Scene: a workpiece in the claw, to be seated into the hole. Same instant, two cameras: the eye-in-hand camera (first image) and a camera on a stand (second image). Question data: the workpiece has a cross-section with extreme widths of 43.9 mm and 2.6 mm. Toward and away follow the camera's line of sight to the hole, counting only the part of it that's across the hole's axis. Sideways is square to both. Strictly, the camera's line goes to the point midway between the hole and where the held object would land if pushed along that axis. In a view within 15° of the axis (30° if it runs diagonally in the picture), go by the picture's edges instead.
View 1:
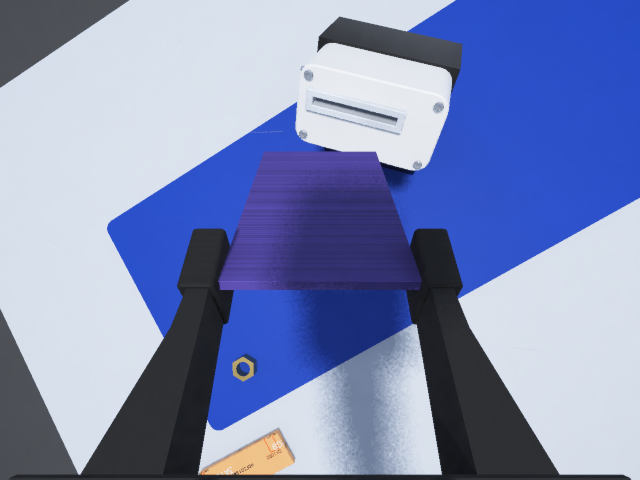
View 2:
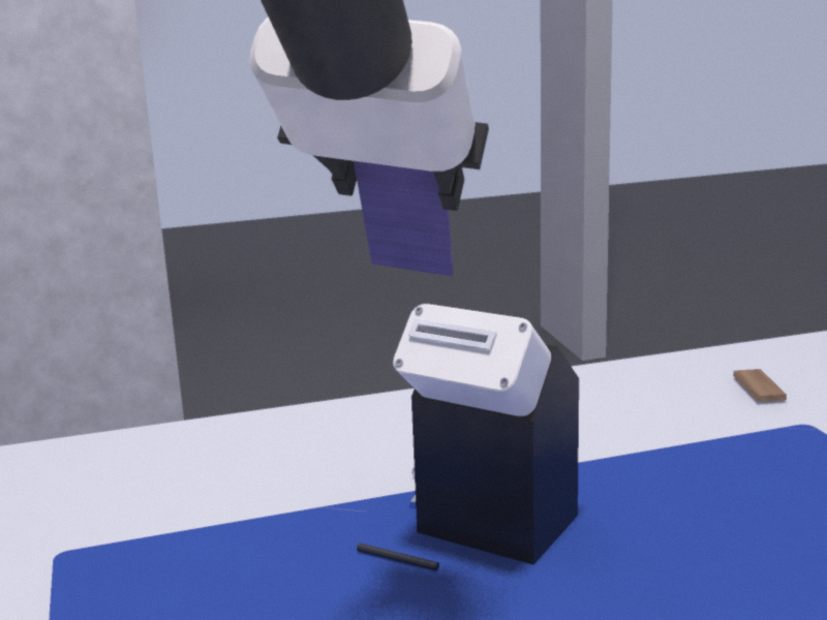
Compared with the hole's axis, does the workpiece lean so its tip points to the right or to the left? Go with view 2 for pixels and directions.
Left
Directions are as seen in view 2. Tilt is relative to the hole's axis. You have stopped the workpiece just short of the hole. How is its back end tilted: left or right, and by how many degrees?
Right, 19°
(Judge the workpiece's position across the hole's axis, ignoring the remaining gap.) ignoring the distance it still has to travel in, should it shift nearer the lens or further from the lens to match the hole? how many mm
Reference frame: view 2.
nearer the lens, 6.2 mm
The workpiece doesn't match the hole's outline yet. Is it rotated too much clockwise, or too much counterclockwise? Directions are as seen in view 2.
It's rotated too much counterclockwise.
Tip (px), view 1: (320, 154)
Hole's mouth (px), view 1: (353, 111)
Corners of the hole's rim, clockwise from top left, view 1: (312, 97), (397, 118), (395, 126), (311, 104)
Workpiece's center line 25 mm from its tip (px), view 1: (320, 181)
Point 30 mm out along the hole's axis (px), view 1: (339, 139)
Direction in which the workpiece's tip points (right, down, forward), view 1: [0.00, -0.55, 0.83]
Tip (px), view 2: (412, 268)
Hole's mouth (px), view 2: (450, 333)
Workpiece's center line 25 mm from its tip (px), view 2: (408, 238)
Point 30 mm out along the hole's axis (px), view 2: (430, 309)
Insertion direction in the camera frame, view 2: [0.40, 0.46, 0.80]
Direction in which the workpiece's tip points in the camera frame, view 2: [0.08, 0.59, 0.81]
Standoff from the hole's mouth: 59.7 mm
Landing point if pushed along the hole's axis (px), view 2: (453, 319)
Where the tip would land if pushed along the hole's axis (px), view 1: (354, 94)
